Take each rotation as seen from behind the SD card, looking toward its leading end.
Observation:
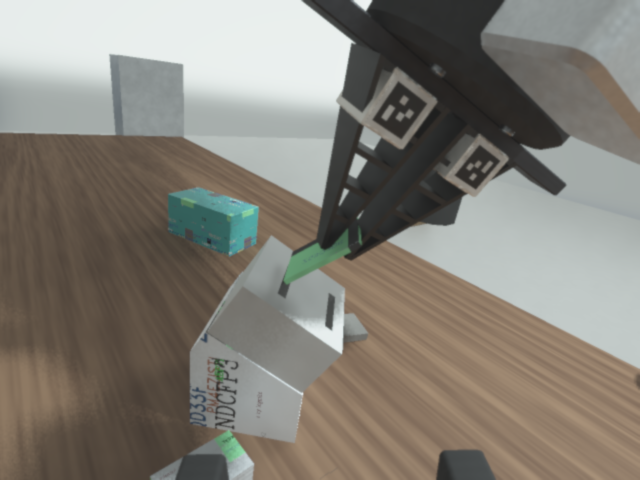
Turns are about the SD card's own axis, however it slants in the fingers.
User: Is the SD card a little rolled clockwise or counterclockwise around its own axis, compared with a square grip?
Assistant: Clockwise
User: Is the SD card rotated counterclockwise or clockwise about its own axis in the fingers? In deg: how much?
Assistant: Clockwise, 24°
